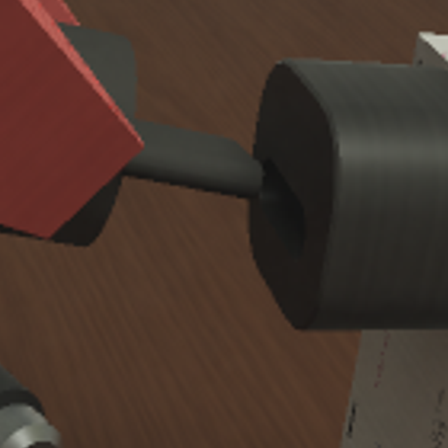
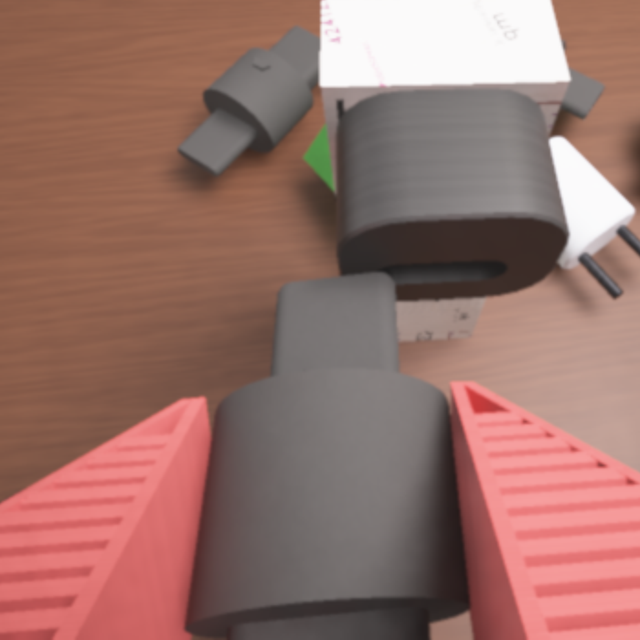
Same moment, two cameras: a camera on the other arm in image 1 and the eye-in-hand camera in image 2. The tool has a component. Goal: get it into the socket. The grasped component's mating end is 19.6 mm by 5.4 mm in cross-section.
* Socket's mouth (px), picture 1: (281, 207)
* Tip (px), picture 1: (243, 168)
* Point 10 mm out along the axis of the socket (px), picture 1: (211, 206)
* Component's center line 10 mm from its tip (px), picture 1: (179, 156)
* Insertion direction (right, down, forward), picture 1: [0.94, -0.01, 0.33]
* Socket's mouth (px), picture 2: (441, 272)
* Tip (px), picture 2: (336, 285)
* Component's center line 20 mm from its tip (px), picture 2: (334, 401)
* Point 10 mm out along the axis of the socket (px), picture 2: (447, 330)
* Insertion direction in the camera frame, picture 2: [-0.07, -0.86, 0.50]
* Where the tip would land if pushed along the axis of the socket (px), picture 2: (336, 281)
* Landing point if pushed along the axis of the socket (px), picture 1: (247, 168)

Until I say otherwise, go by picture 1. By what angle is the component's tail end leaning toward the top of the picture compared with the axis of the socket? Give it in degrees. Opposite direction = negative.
9

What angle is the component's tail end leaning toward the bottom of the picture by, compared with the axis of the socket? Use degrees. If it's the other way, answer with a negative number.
-9

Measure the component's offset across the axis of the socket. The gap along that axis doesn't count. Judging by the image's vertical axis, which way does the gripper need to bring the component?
Down

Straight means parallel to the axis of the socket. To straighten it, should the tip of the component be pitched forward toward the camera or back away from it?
The tip should be pitched forward toward the camera.

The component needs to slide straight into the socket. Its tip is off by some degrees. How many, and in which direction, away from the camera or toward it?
4 degrees, away from the camera.

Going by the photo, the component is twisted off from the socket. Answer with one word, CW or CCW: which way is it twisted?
CCW

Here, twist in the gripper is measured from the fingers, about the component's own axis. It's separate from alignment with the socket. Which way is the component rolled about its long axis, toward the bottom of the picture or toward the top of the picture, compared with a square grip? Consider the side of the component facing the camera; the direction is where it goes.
Up

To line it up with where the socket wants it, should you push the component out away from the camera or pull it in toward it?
Pull in

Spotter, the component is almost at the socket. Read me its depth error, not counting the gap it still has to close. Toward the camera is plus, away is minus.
-16.9 mm
